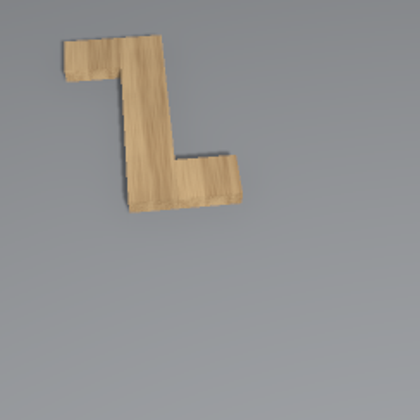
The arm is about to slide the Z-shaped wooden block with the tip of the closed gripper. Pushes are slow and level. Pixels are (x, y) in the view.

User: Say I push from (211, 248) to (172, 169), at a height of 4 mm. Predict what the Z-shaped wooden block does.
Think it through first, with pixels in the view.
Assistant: In the view, it goes mostly up.
The center of mass is at (146, 116).
The push's line passes through the center of mass.
Pushing up, through the center of mass, slides it with almost no turn.
Answer: It slides along with almost no turn.
